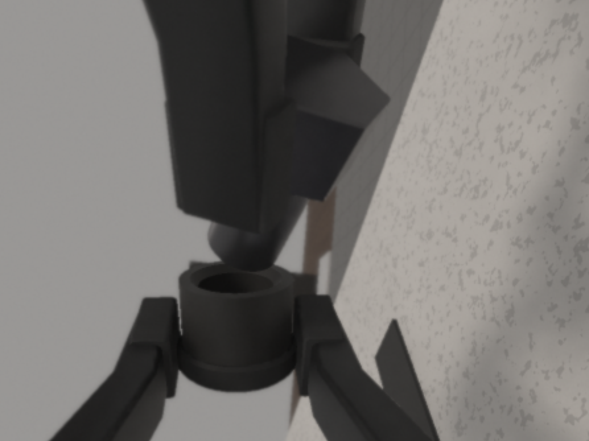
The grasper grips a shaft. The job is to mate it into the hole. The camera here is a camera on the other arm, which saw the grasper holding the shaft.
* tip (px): [243, 242]
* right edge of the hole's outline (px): [273, 276]
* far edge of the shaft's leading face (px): [249, 218]
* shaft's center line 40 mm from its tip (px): [311, 88]
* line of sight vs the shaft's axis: 48 degrees
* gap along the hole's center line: 0.0078 m
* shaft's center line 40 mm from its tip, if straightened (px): [242, 57]
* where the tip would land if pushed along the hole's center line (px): [243, 272]
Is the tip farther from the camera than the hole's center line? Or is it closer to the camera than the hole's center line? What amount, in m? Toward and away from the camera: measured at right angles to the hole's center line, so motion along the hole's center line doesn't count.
farther, 0.0031 m
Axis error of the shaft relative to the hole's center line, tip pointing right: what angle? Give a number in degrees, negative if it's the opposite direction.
-18
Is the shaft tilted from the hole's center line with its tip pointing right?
no
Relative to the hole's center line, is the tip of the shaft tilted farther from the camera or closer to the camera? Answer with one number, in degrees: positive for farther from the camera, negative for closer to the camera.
30
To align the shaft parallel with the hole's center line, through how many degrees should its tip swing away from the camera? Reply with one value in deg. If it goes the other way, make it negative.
-30
